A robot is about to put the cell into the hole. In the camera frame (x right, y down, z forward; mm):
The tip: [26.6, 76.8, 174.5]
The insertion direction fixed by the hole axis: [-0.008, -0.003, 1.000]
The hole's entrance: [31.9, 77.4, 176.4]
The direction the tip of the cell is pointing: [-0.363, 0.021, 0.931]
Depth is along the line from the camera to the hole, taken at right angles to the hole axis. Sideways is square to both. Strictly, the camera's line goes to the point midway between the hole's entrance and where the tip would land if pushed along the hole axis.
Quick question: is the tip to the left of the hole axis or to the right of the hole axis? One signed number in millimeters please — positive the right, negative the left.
-5

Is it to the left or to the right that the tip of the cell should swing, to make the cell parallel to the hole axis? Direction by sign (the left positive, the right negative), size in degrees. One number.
-20

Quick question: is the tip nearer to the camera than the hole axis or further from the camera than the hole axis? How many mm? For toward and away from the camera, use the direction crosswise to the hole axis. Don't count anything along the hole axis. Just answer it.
nearer, 3 mm
